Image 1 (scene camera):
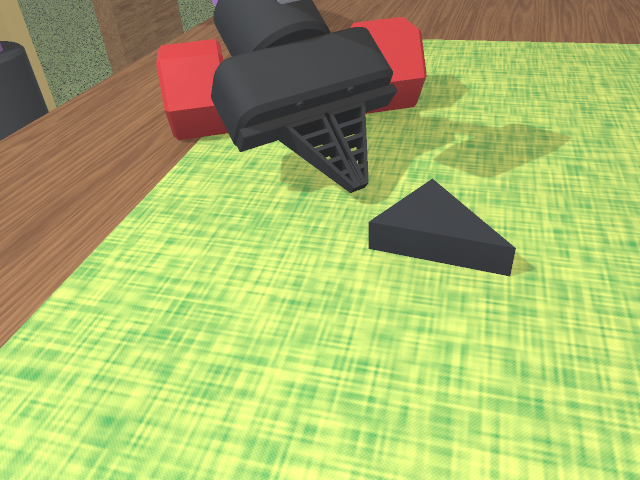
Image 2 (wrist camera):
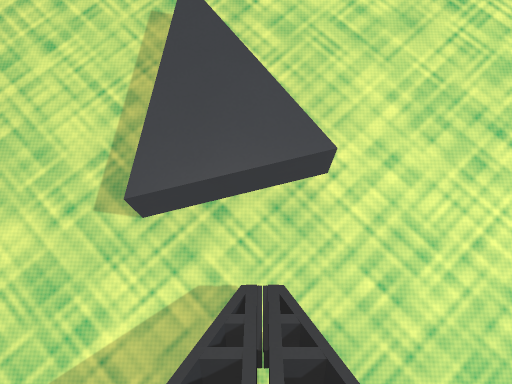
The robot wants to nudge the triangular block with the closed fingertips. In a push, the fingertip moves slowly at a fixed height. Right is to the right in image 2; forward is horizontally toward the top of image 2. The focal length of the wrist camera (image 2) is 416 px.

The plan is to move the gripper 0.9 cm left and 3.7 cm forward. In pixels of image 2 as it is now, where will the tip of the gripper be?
(230, 156)

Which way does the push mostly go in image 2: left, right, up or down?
up

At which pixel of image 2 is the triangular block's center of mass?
(217, 115)

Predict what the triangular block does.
It slides along with almost no turn.
